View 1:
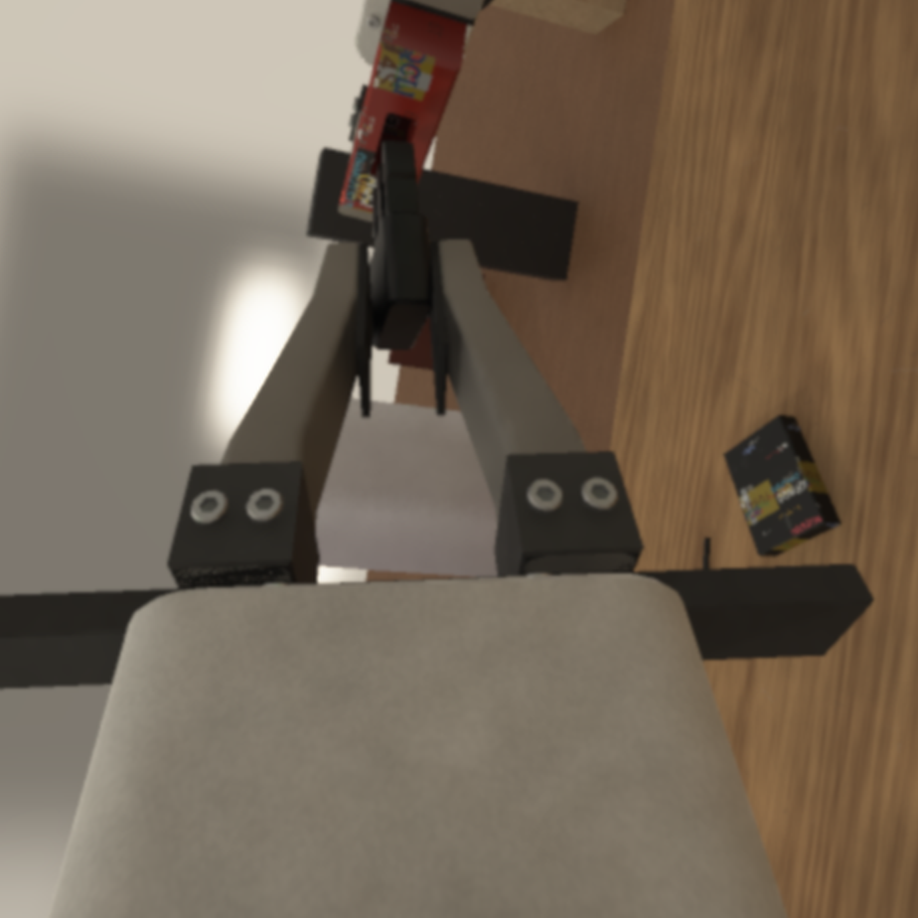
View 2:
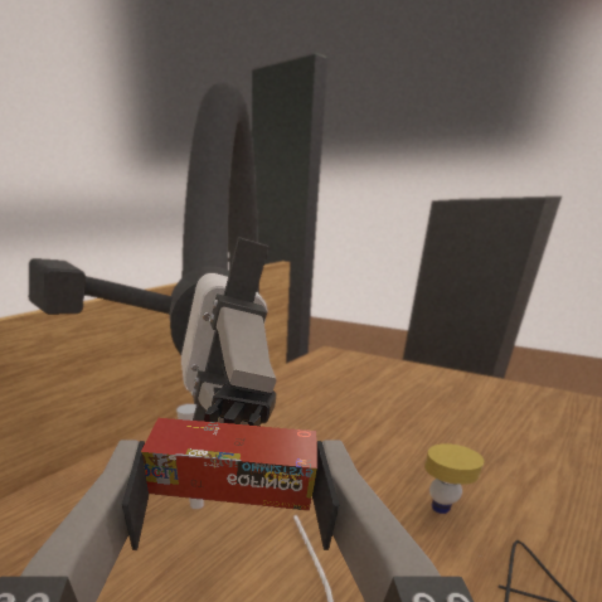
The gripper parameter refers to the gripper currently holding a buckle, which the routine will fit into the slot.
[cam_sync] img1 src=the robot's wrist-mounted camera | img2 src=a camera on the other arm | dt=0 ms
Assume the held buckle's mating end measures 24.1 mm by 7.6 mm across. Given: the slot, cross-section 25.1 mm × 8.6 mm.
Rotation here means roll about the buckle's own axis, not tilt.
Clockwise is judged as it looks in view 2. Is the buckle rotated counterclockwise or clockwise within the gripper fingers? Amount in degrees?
10° counterclockwise

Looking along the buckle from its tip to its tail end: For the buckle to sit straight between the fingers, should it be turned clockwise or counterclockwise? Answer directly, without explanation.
clockwise

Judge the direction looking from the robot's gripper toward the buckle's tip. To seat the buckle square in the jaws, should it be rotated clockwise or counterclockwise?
counterclockwise

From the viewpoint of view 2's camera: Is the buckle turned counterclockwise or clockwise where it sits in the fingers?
counterclockwise

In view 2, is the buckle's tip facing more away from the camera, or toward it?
toward
